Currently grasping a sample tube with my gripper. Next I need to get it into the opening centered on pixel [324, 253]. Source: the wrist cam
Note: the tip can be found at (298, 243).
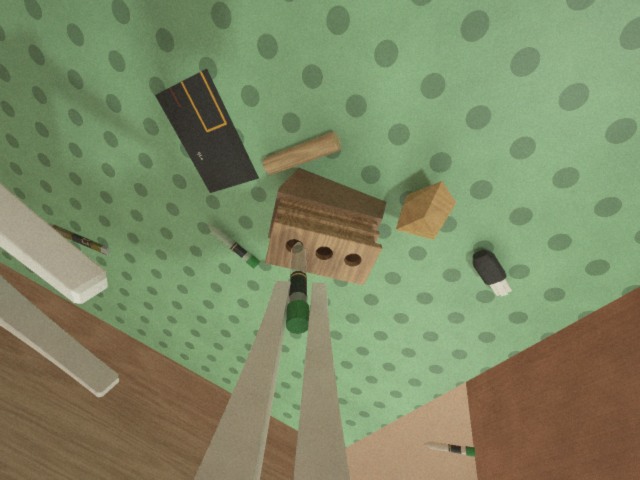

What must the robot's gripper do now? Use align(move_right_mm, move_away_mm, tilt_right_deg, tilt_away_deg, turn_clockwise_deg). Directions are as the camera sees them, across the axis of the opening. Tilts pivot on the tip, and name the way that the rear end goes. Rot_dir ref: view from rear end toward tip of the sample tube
align(15.9, 15.9, -5, 3, 0)
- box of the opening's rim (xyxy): [315, 246, 332, 260]
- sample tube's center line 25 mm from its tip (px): (298, 271)
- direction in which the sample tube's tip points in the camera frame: [-0.07, -0.56, 0.83]
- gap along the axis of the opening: 12.5 mm
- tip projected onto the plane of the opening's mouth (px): (300, 230)
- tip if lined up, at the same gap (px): (323, 266)
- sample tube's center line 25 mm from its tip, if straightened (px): (293, 273)
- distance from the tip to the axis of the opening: 22.5 mm
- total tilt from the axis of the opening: 6°
